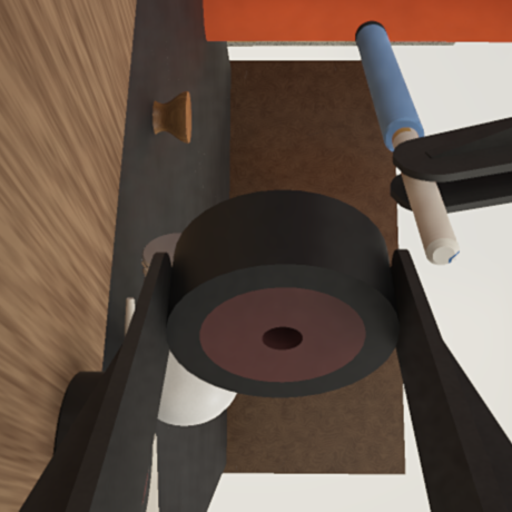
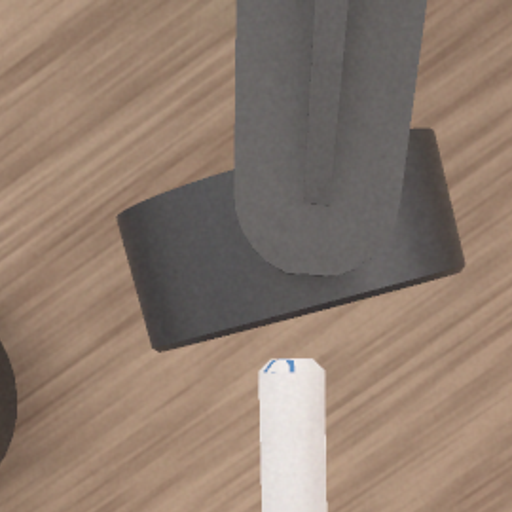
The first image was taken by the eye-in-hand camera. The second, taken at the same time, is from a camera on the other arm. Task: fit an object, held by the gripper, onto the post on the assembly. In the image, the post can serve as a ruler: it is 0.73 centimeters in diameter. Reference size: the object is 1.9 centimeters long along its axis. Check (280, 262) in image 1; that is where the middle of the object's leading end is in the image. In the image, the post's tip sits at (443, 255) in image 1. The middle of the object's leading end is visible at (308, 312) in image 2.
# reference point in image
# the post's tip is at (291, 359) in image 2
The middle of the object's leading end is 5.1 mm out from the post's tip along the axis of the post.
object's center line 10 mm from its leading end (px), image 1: (281, 302)
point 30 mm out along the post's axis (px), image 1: (477, 354)
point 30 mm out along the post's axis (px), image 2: (286, 74)
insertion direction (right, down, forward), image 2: [0.02, 0.99, 0.15]
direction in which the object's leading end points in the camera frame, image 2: [0.25, 0.95, 0.15]
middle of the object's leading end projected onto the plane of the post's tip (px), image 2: (309, 350)
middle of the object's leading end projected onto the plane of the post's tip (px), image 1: (280, 248)
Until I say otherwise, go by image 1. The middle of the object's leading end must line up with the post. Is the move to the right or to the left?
right
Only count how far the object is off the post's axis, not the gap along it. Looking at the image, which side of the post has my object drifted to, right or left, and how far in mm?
Left, 33.6 mm
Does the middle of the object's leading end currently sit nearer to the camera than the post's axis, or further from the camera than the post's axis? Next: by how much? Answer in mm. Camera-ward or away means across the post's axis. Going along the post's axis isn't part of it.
8.9 mm nearer
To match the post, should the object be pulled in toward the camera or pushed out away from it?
Pushed out
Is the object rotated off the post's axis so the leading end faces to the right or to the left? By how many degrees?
2° right
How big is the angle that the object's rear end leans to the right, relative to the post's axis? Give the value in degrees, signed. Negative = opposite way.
-2
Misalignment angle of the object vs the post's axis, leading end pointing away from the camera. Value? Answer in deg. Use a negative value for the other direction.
-13
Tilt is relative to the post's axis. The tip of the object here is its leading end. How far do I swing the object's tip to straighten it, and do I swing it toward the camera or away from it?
13°, away from the camera
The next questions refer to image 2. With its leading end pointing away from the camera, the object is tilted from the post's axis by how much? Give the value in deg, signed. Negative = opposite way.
1
